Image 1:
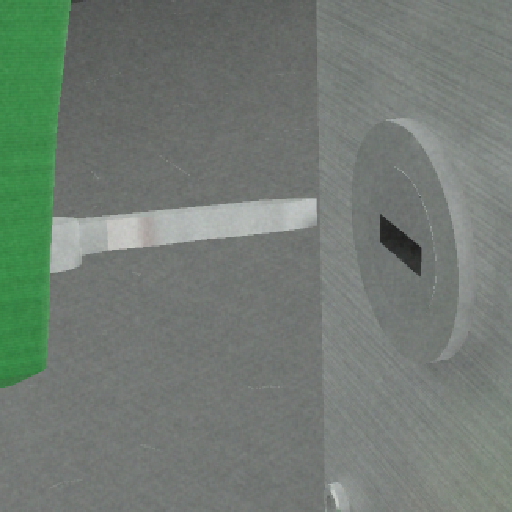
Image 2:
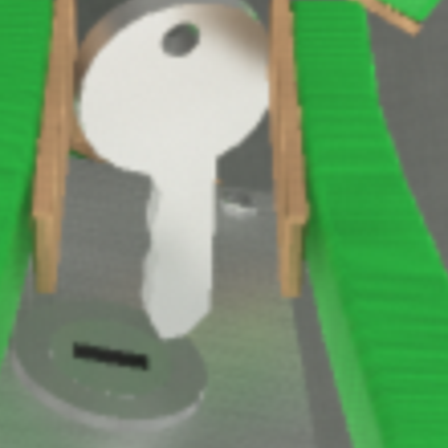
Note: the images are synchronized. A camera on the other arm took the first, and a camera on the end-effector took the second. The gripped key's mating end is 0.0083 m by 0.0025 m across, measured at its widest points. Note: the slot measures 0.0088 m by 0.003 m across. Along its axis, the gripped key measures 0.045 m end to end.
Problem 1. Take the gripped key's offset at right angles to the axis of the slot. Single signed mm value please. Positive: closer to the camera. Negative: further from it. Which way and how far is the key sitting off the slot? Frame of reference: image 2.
1.7

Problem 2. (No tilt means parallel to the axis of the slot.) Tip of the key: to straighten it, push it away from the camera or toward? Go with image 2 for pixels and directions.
Toward

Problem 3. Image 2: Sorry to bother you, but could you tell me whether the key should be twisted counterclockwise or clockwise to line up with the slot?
Clockwise

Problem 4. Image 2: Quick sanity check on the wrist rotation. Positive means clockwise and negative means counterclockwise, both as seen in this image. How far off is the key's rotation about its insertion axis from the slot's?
-17°

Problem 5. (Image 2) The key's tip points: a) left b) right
b

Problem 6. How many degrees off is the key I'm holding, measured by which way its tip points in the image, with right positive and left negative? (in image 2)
11°

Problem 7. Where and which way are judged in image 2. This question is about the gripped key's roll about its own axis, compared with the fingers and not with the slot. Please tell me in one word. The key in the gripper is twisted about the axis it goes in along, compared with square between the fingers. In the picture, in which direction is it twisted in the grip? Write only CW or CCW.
CCW

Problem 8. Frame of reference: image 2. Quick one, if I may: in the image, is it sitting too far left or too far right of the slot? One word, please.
right
